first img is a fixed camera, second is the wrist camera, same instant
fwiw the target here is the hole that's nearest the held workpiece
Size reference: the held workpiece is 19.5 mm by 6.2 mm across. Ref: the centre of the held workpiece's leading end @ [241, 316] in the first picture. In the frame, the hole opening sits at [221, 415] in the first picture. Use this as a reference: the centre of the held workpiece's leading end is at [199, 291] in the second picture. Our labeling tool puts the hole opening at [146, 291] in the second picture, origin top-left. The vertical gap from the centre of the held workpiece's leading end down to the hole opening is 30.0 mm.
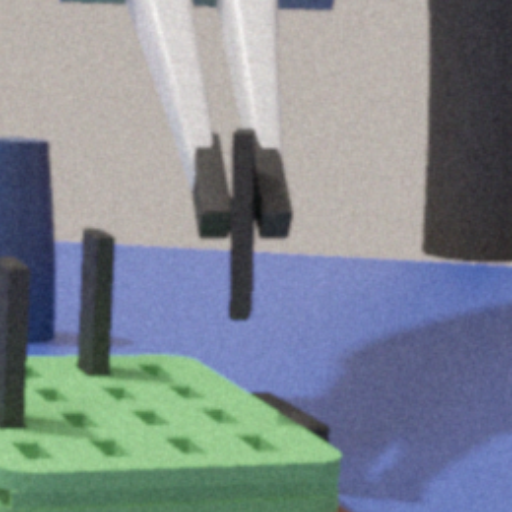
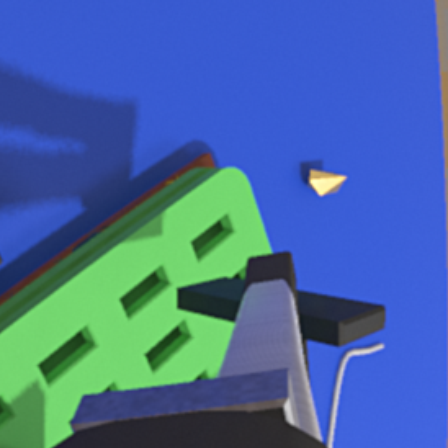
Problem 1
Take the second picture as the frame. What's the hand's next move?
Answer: Swing the held workpiece's back end 2 degrees toward the top of the picture, pivoting on its tip. Roll it 23 degrees anticlockwise, as seen from its back end. Move the held workpiece 0.23 cm toward the bottom of the picture and 0.62 cm away from the viewer. Then push it straight in.
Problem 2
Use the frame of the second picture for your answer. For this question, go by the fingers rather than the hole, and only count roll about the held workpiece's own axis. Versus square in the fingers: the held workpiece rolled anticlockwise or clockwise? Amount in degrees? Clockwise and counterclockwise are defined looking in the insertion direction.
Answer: 14 degrees clockwise
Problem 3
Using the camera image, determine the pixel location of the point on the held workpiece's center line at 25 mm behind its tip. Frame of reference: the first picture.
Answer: [242, 235]
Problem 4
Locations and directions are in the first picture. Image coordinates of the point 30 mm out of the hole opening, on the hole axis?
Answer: [226, 318]
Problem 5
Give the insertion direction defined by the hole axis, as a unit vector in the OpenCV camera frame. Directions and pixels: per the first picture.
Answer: [-0.06, 0.99, 0.14]
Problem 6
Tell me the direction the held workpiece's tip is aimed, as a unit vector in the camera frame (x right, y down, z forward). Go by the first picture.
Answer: [-0.03, 0.99, 0.12]
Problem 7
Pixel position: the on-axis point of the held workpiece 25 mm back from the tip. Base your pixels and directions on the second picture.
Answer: [264, 305]
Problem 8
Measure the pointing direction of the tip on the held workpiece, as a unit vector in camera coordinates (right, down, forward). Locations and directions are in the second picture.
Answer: [-0.76, -0.12, 0.64]
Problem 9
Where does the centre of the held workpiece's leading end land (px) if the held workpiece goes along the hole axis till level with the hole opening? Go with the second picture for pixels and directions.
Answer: [133, 281]
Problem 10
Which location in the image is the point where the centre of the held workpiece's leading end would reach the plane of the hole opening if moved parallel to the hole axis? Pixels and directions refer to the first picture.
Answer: [235, 412]
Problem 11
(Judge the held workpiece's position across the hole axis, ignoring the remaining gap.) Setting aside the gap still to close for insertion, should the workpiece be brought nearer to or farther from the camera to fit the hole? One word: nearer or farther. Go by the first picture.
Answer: nearer
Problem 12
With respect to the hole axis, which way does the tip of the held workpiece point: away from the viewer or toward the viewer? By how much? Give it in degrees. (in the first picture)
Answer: 1 degree toward
